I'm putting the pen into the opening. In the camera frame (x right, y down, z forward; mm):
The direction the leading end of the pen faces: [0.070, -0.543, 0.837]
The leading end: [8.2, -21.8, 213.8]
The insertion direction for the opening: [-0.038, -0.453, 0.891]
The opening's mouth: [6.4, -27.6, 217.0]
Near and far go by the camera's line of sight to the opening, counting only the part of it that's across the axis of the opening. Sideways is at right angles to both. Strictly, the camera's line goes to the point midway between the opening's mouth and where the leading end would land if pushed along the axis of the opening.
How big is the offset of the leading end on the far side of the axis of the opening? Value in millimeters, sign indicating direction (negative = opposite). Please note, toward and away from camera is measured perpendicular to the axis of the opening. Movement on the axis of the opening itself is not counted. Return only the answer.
4
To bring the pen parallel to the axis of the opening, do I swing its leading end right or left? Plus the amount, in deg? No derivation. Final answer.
left, 7°
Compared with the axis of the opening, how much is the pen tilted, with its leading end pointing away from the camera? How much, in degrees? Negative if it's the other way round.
-5
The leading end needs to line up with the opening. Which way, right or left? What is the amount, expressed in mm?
left, 1 mm
